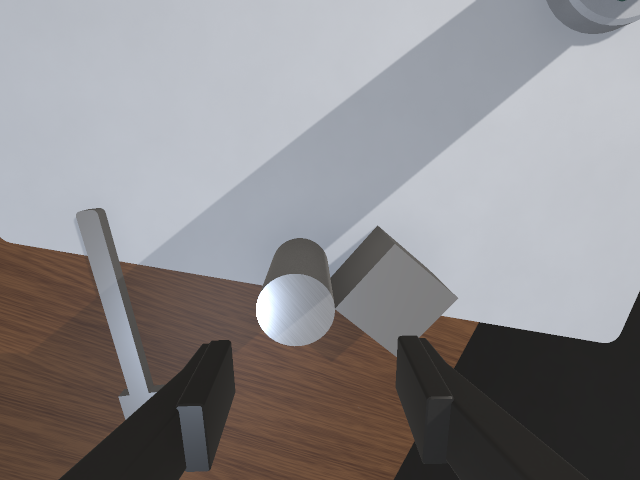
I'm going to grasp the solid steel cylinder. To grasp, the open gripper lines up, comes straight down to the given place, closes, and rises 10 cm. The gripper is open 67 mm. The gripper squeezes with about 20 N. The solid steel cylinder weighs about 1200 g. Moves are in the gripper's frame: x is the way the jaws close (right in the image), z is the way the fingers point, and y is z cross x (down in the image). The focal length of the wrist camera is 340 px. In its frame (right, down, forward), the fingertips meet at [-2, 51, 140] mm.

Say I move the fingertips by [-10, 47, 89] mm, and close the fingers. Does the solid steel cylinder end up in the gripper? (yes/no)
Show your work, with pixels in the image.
Open fingertips: [252, 349] and [348, 347]
Their height above the table: 60 mm
Way in: clear.
Between the pads: nothing. They close 7 mm to the side of it.
Answer: no

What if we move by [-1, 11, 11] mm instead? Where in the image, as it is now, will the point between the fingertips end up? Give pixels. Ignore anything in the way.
[313, 372]

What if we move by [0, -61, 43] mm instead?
[312, 203]

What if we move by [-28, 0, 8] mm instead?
[250, 356]

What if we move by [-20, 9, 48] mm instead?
[278, 328]

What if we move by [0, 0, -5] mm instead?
[315, 371]

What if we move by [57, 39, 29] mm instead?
[423, 393]

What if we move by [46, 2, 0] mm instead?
[425, 366]
